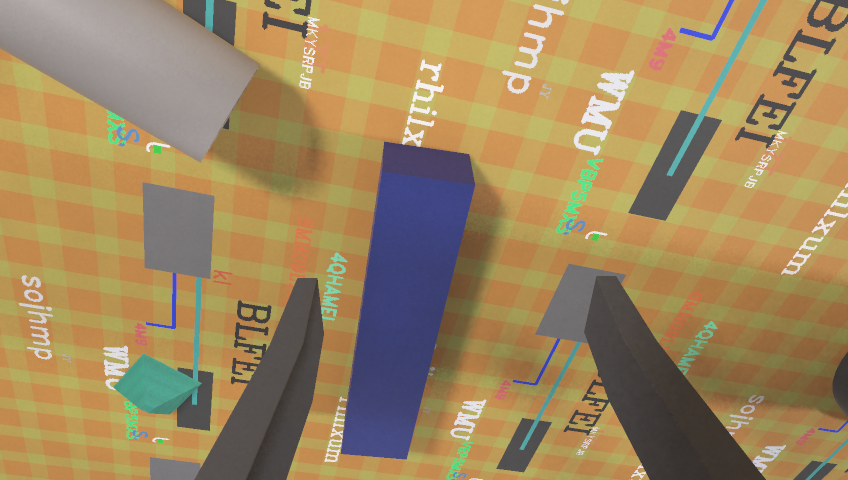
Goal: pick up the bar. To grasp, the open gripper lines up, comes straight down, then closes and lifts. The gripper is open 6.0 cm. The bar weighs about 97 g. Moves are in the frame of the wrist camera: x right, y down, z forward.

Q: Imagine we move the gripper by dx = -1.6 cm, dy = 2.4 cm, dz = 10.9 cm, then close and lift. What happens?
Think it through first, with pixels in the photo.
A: Open fingertips: [327, 336] and [475, 334]
Their height above the table: 1.8 cm
Way in: clear.
The fingers overlap it by 0.5 cm from their tips.
Width at the pads: 3.3 cm
Once gripped, the pads press on it about 10° from head-on.
Weight: about 97 g
Center of mass: [397, 322], 0.2 cm horizontally from the middle of where it's gripped
The pads can hold that.
Answer: It's held firmly, and lifts cleanly.

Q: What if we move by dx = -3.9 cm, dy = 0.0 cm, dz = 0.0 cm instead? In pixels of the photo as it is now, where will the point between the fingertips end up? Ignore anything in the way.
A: [282, 306]

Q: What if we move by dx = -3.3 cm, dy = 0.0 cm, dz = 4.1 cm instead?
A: [337, 290]

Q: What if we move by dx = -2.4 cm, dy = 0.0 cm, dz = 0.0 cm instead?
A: [349, 306]

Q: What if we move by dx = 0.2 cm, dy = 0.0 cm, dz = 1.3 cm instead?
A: [459, 300]

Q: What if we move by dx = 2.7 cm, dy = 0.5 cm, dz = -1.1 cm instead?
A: [591, 337]

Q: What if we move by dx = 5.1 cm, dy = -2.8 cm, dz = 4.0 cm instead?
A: [624, 193]

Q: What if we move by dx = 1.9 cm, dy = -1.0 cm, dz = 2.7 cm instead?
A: [520, 256]
